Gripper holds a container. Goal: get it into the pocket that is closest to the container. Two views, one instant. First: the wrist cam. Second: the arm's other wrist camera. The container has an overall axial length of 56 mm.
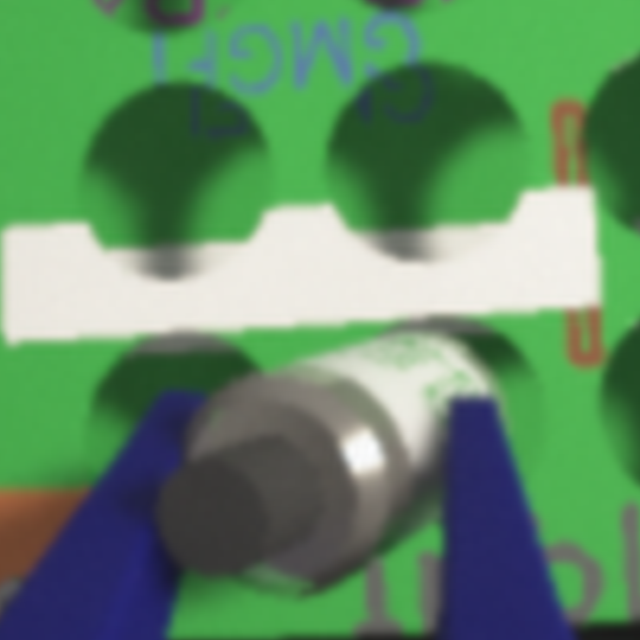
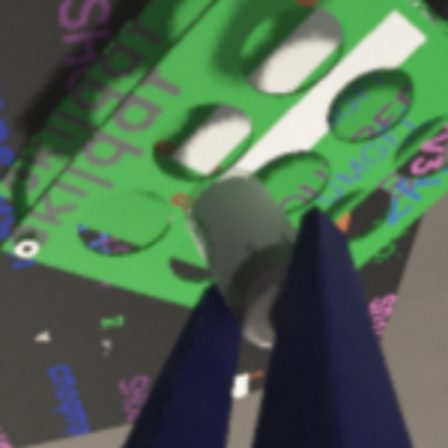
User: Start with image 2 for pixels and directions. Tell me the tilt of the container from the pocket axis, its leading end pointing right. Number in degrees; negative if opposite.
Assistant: -6

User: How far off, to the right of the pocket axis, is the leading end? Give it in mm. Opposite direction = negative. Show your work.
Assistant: Leading end at (223, 202), pocket at (203, 143)
Gap along the axis ≈ 21.4 mm
Pushed straight in, it lands at (200, 142)
Its miss has a component of 2.7 px left
Scale that way ≈ 3.86 px/mm
Offset = 2.7 / 3.86 = 0.7 mm
Answer: -0.7

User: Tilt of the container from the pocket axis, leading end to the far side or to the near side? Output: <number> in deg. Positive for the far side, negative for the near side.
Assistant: 17

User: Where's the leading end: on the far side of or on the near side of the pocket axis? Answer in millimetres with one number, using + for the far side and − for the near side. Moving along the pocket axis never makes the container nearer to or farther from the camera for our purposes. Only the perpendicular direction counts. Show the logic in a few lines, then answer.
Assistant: Leading end at (223, 202), pocket at (203, 143)
Gap along the axis ≈ 21.4 mm
Pushed straight in, it lands at (200, 142)
Its miss has a component of 2.7 px to the near side
Scale that way ≈ 2.7 px/mm
Offset = 2.7 / 2.7 = 1.0 mm
Answer: -1.0
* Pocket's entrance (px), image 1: (440, 419)
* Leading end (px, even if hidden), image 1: (425, 419)
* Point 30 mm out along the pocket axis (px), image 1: (417, 403)
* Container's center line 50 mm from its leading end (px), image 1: (242, 504)
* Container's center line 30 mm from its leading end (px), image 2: (266, 272)
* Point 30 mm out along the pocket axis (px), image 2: (237, 230)
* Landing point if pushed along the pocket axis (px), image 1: (441, 429)
